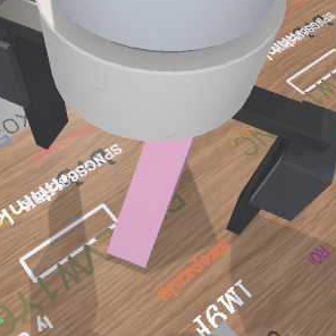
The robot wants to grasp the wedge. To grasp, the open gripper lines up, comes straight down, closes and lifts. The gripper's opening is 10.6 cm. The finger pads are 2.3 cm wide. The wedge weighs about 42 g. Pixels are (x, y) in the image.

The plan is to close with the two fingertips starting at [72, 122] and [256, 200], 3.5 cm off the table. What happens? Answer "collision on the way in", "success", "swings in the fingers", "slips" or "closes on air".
success
